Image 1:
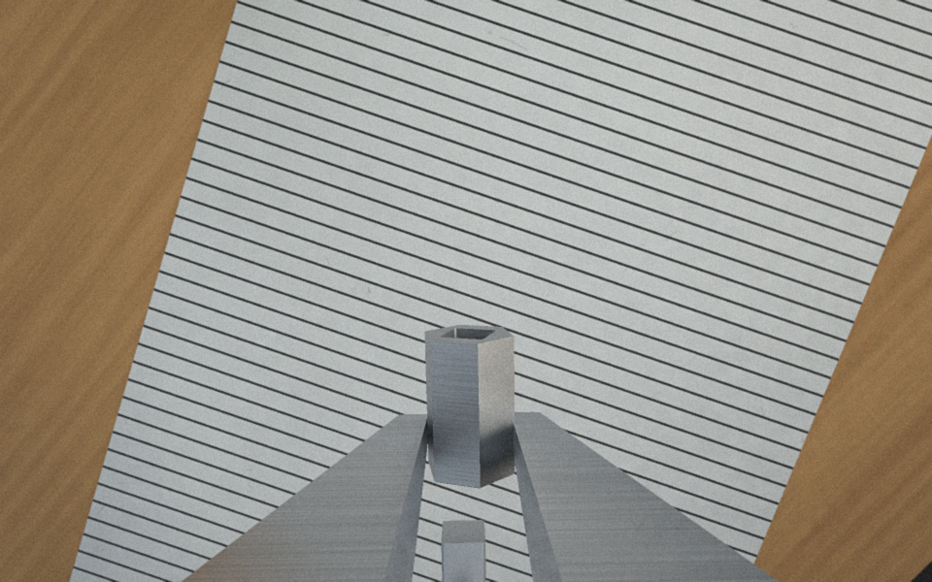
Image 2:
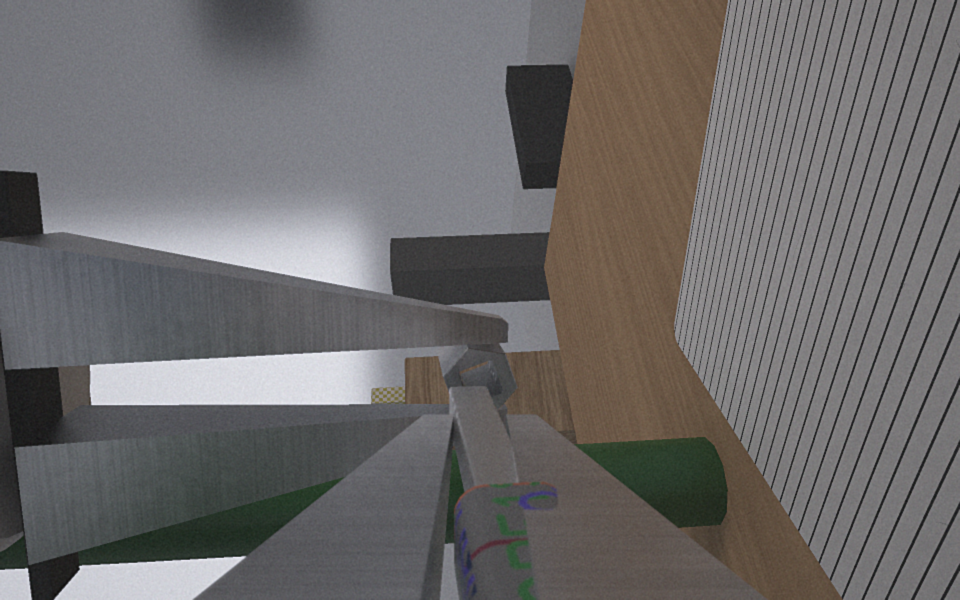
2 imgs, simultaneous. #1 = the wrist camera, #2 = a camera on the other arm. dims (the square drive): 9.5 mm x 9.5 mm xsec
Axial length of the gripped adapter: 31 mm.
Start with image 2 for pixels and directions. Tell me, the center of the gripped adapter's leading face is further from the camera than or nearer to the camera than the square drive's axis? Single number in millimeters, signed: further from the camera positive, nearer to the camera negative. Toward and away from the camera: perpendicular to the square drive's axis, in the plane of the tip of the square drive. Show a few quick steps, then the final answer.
Image 2: leading end at (480, 382), square drive at (468, 404)
Image 1: leading end at (470, 468), square drive at (463, 531)
Let g be the gap along the axis, d the offset away from image 2's camera, and s the offset to the right in image 2
s ≈ 5.0 mm
In image 2 it looks 4.5 mm out along the axis: 0.33 g - 0.94 d + 0.04 s = 4.5
In image 1 it looks 13.1 mm out along the axis: 0.87 g + 0.17 d + 0.46 s = 13.1
Solving: g = 12.5 mm, d = -0.2 mm
Final answer: -0.2
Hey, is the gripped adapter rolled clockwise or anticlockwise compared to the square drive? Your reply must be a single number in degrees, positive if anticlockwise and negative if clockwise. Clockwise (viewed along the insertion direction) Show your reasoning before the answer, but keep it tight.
Across its leading end, its midline runs from (449, 394) to (511, 370)
Matched to the square drive, that would run from (447, 383) to (513, 381)
So it's rolled about 19° clockwise
Final answer: -19
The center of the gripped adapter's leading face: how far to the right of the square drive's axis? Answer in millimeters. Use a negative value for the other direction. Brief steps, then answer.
Leading end at (480, 382), square drive at (468, 404)
Gap along the axis ≈ 12.5 mm
Pushed straight on, it lands at (486, 396)
Its miss has a component of 20.2 px to the right
Scale that way ≈ 4.0 px/mm
Offset = 20.2 / 4.0 = 5.0 mm
Final answer: 5.0
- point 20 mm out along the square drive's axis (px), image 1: (461, 445)
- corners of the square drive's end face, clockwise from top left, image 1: (442, 520), (484, 520), (485, 542), (441, 543)
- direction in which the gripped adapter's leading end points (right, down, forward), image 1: [0.02, 0.99, 0.14]
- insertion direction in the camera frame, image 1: [0.02, 0.99, 0.14]
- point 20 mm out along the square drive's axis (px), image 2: (461, 382)
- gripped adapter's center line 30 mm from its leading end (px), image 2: (469, 355)
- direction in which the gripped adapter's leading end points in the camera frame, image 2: [0.12, 0.16, -0.98]
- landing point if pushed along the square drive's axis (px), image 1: (471, 520)
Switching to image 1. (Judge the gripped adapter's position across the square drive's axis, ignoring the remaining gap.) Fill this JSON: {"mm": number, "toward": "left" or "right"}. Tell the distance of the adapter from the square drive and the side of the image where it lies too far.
{"mm": 1.9, "toward": "right"}
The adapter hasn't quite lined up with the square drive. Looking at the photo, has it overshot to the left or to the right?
It has overshot to the right.
